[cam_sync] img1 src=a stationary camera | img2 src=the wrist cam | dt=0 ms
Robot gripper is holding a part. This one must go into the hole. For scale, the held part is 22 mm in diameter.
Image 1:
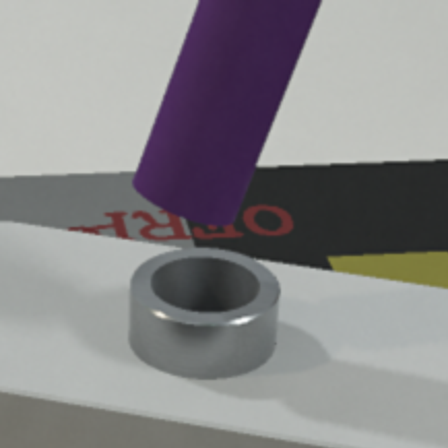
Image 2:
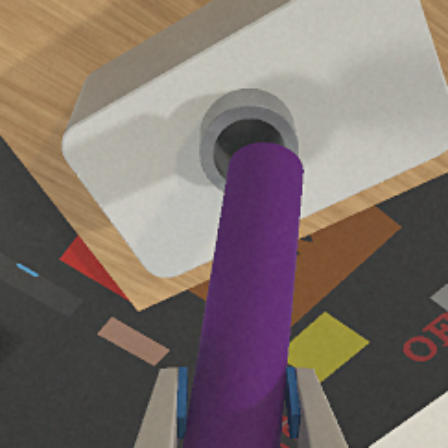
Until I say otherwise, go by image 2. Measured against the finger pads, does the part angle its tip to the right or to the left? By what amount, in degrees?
Right, 7 degrees
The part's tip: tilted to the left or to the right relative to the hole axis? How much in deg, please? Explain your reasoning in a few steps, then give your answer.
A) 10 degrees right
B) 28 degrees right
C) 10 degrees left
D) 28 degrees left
Tip at (265, 171)
50 mm back along its center line: (247, 314)
If it were straight, that would be at (278, 269)
The difference has a component of 35.7 px to the left
At about 4.11 px/mm, that's 35.7 / 4.11 = 8.7 mm
Its back end leans asin(8.7 / 50) = 10° that way, so its tip points to the right
Answer: A
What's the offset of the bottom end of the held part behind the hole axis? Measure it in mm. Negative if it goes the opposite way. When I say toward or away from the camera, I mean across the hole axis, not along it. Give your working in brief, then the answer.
Image 2: tip at (265, 171), hole at (249, 153)
Image 1: tip at (183, 200), hole at (205, 284)
Let g be the gap along the axis, d the offset away from image 2's camera, and s the offset to the right in image 2
s ≈ 4.4 mm
In image 2 it looks 5.5 mm out along the axis: 0.43 g + 0.9 d - 0.02 s = 5.5
In image 1 it looks 16.5 mm out along the axis: 0.86 g + 0.43 d + 0.26 s = 16.5
Solving: g = 19.4 mm, d = -3.1 mm
Answer: -3.1
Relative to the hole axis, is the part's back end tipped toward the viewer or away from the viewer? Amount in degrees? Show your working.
Tip at (265, 171)
50 mm back along its center line: (247, 314)
If it were straight, that would be at (278, 269)
The difference has a component of 48.4 px away from the viewer
At about 3.3 px/mm, that's 48.4 / 3.3 = 14.7 mm
Its back end leans asin(14.7 / 50) = 17° that way, so its tip points toward the viewer
Answer: Away, 17 degrees
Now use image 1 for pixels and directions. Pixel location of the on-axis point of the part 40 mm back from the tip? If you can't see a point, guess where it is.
(256, 11)
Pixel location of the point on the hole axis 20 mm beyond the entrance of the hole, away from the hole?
(210, 197)
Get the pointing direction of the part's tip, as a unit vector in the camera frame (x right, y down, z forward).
[-0.35, 0.83, 0.44]
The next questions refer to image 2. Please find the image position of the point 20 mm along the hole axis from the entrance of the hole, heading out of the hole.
(251, 183)
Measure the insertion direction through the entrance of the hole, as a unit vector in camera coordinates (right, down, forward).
[0.00, -0.65, 0.76]
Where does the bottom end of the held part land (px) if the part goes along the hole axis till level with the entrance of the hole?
(262, 143)
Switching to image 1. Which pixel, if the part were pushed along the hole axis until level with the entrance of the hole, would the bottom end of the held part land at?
(180, 283)
